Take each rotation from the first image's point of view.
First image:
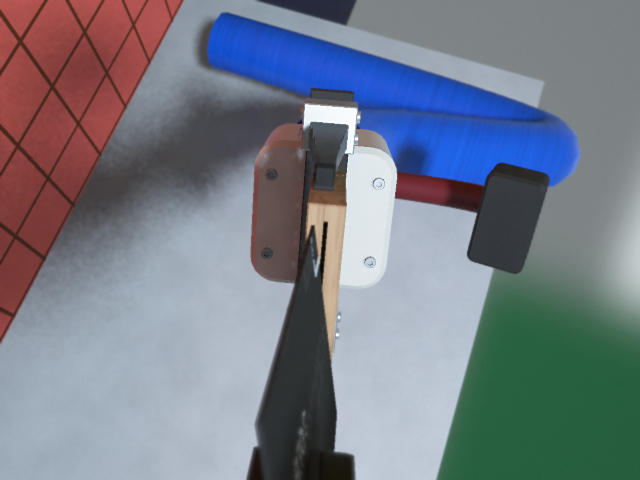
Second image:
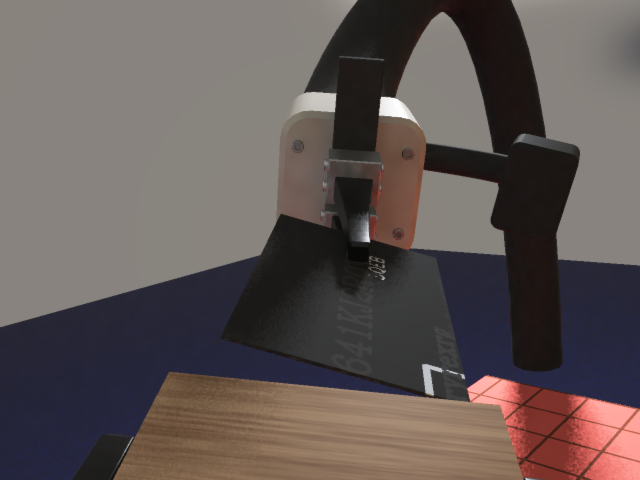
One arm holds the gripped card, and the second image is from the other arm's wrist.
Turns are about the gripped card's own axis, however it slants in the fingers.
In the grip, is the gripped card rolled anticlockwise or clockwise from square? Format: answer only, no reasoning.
Anticlockwise
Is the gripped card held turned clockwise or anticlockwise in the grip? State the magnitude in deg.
11 degrees anticlockwise
